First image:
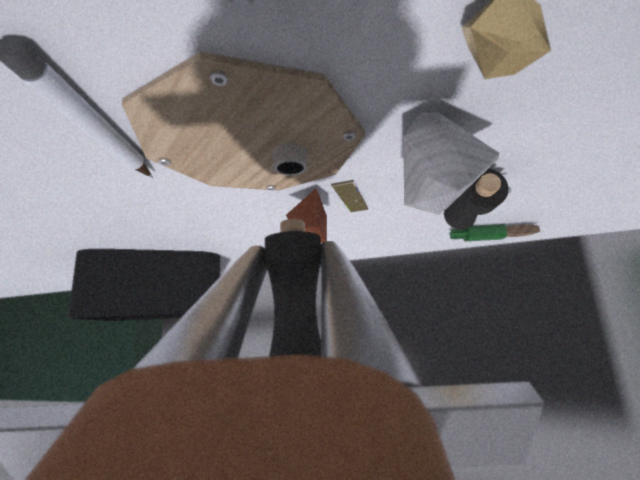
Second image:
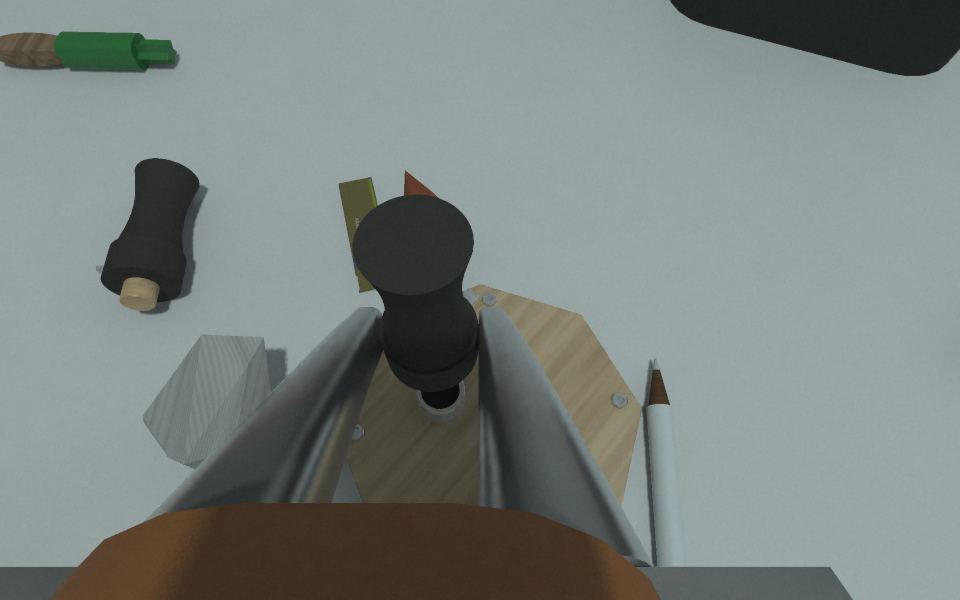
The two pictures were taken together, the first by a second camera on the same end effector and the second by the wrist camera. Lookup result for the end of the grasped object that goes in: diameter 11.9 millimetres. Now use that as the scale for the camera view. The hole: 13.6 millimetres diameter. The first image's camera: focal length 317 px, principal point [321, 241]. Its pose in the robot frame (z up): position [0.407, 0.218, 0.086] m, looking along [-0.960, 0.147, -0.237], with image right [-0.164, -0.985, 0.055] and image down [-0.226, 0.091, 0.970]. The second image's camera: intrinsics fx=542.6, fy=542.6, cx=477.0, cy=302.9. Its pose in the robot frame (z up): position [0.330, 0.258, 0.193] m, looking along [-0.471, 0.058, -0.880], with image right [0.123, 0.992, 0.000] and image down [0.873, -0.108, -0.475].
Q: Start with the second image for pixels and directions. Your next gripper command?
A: It's lined up and straight, so guide it straight in.
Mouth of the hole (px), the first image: [290, 168]
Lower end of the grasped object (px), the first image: [292, 222]
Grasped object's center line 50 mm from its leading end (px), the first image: [296, 330]
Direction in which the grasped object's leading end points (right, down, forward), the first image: [-0.05, -0.97, 0.24]
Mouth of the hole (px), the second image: [440, 390]
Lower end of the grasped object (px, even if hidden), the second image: [434, 358]
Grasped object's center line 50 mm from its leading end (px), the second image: [418, 271]
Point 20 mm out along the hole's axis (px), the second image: [436, 368]
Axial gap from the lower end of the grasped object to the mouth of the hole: 29 mm
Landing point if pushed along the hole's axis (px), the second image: [440, 390]
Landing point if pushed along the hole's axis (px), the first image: [290, 168]
